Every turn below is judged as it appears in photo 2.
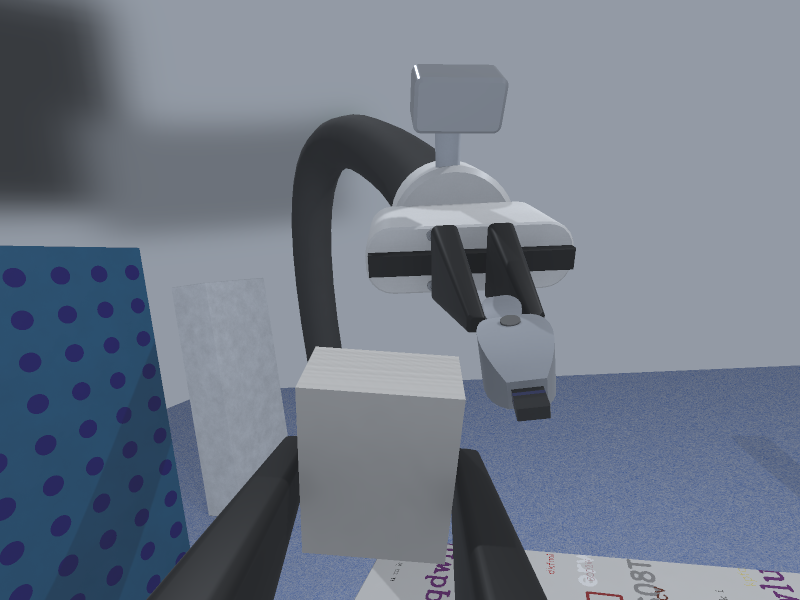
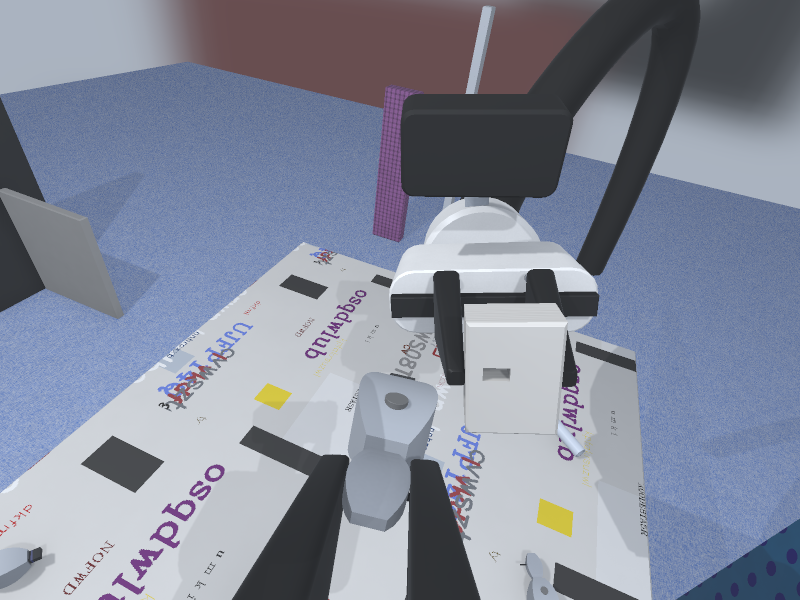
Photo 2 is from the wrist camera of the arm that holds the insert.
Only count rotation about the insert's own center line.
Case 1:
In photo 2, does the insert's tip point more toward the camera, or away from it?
Away
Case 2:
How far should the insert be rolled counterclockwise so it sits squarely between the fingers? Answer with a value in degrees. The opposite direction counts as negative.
+9
